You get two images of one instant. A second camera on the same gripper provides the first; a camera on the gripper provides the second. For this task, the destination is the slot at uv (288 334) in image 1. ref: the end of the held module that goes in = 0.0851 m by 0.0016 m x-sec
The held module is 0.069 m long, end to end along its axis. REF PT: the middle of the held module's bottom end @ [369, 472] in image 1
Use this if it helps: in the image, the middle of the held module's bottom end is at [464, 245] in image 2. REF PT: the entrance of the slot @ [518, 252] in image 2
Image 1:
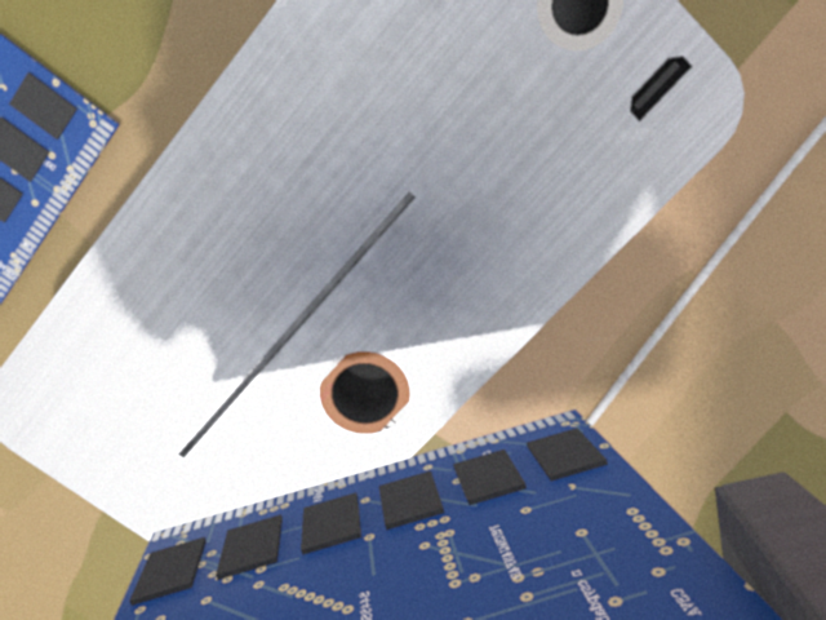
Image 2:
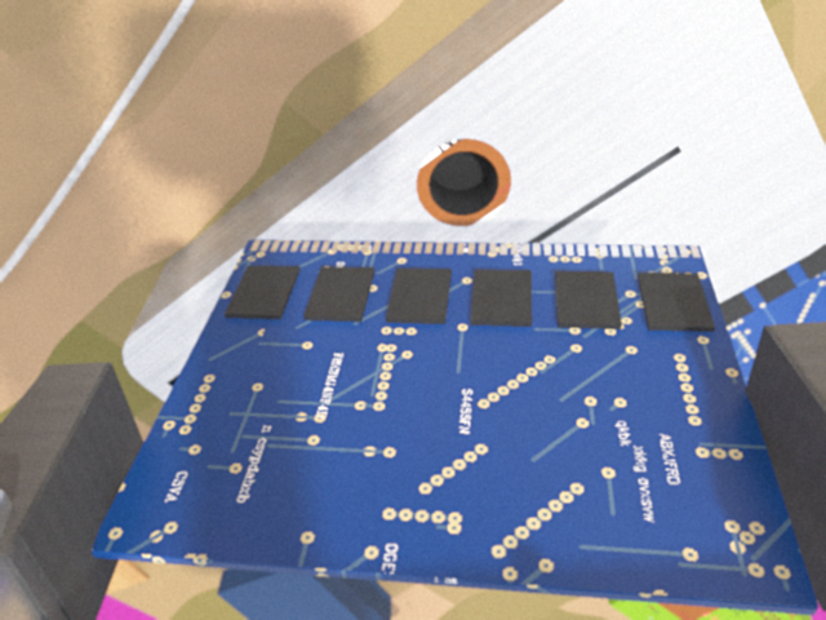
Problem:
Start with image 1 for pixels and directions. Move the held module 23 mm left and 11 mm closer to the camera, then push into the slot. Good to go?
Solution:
Not yet. Tilt the held module's back end 5° left and 8° farther from the camera, pivoting on its leading end. Twist it 34° counterclockwise, as seen from its back end. Then make that move, and push it straight in.
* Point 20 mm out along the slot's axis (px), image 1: [273, 369]
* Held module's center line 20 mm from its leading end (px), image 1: [376, 525]
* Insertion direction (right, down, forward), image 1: [-0.01, -0.34, 0.94]
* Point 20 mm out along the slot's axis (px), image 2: [530, 298]
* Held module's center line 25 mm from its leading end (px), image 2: [454, 332]
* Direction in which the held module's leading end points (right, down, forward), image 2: [0.12, -0.65, 0.75]
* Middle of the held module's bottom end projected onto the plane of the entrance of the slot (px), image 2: [454, 175]
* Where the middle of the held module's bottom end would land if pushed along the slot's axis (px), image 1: [375, 400]
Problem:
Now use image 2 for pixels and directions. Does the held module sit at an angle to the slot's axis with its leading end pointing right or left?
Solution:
Right
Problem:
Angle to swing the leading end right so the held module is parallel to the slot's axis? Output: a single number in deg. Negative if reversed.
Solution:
-9
